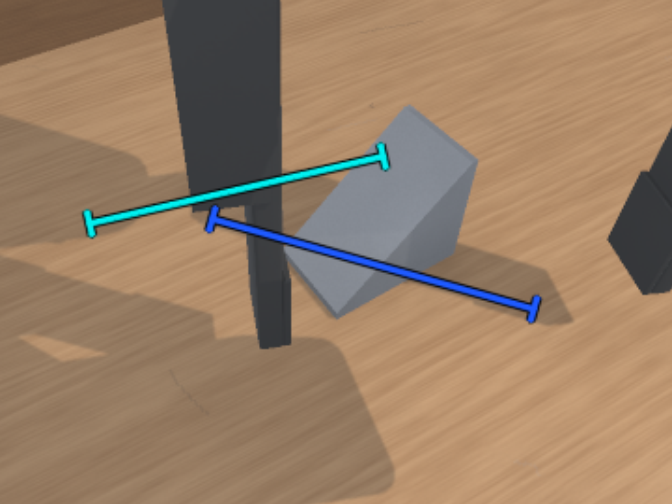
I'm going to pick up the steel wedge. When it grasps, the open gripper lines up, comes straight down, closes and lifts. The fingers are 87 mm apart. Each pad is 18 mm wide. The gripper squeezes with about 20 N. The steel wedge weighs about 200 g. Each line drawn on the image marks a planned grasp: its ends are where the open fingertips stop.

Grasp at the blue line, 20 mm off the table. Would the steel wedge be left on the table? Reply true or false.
true
